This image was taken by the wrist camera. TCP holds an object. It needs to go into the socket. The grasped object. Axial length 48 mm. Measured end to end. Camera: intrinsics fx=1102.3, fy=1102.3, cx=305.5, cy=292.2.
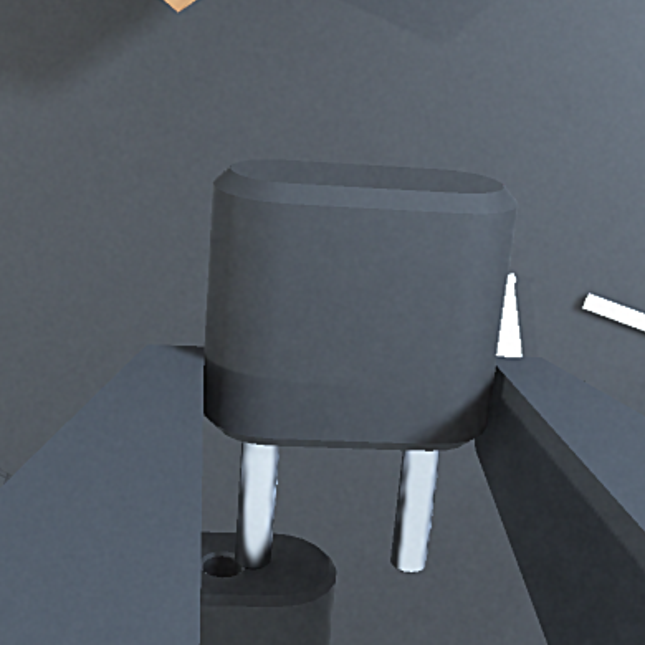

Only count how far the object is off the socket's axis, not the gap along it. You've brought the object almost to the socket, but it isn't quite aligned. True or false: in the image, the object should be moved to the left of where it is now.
True

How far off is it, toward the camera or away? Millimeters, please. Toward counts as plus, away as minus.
-1.2 mm
